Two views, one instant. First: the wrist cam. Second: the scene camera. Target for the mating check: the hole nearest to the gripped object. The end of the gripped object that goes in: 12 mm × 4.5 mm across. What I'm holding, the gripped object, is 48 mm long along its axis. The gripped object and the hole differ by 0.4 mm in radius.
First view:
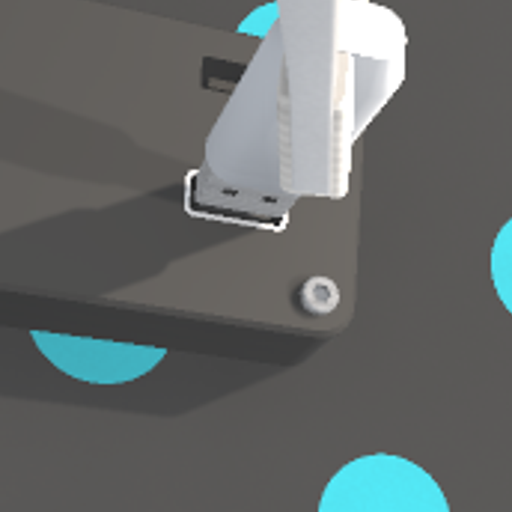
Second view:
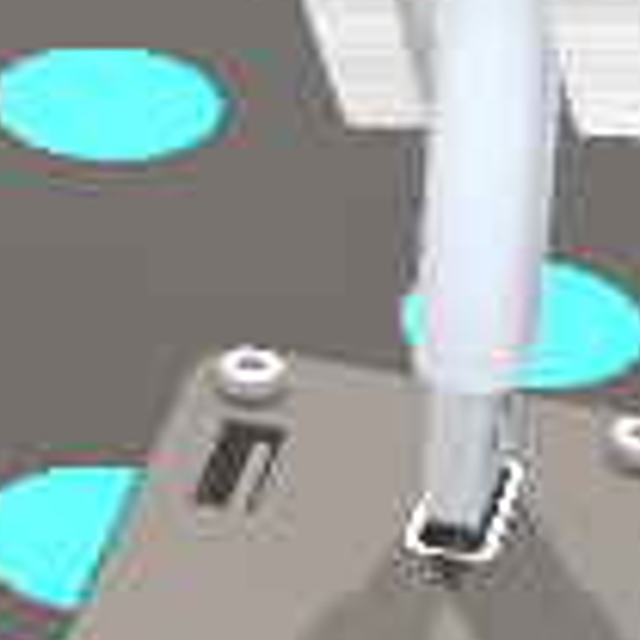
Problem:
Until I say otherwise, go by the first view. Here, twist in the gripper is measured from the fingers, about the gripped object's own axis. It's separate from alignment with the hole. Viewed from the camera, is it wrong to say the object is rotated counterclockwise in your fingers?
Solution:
No

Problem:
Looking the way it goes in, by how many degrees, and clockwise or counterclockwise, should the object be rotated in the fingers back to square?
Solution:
It should be rotated 7° clockwise back to square.
